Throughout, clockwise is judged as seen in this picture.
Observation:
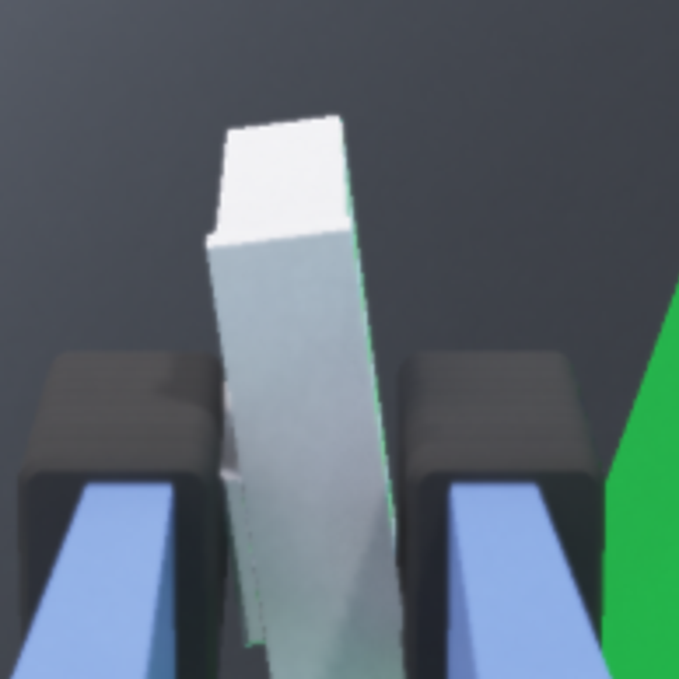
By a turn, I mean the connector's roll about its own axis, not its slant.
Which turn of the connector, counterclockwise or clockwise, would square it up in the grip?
clockwise

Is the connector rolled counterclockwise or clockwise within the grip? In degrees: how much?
8° counterclockwise
